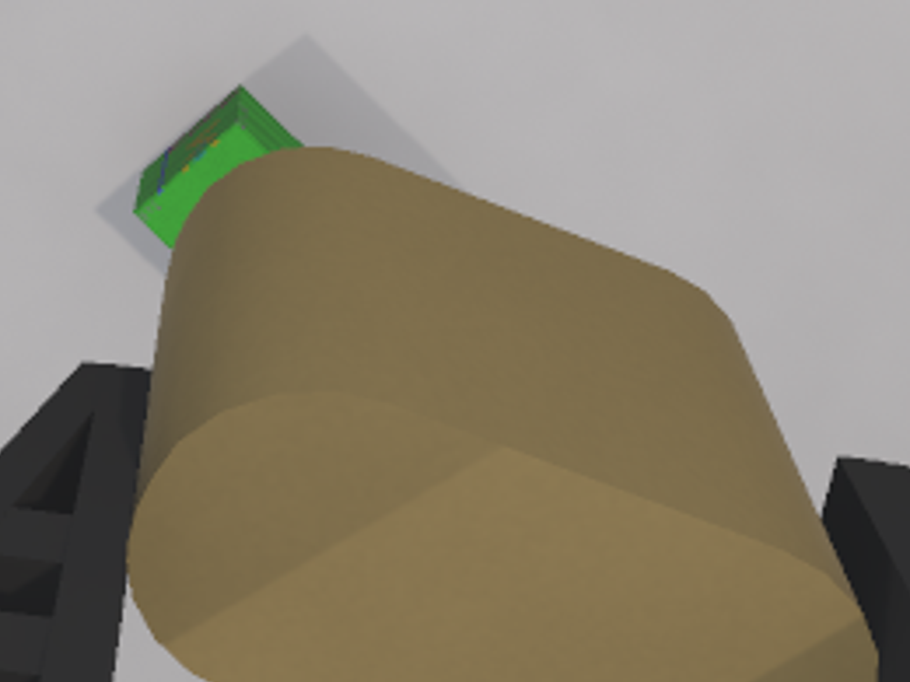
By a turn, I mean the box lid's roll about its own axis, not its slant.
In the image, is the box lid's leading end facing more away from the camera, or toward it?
away

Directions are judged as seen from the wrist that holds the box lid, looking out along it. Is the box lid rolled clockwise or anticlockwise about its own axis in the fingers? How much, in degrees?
clockwise, 16 deg
